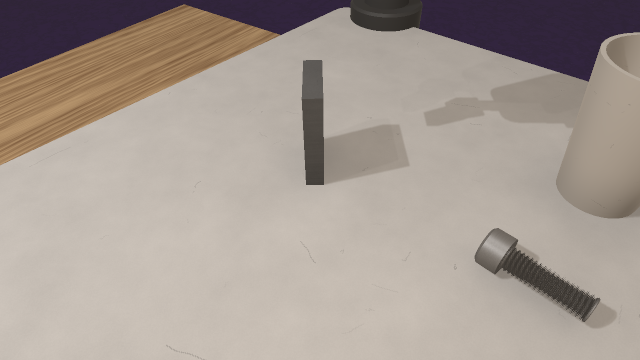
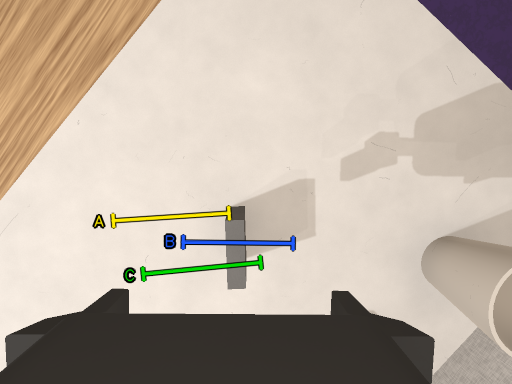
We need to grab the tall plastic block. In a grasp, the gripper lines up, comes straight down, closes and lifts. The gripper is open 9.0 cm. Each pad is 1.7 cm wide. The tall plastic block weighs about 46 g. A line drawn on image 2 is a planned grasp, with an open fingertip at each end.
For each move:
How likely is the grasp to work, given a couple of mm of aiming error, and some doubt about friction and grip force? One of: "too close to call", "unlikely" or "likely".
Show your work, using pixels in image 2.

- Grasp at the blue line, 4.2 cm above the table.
Open fingertips: (183, 242) and (293, 243)
Way in: clear.
The fingers overlap it by 3.2 cm from their tips.
Width at the pads: 1.3 cm
Once gripped, the pads press on it head-on.
Weight: about 46 g
Center of mass: (237, 242), 0.1 cm horizontally from the middle of where it's gripped
The pads can hold that.
Answer: likely
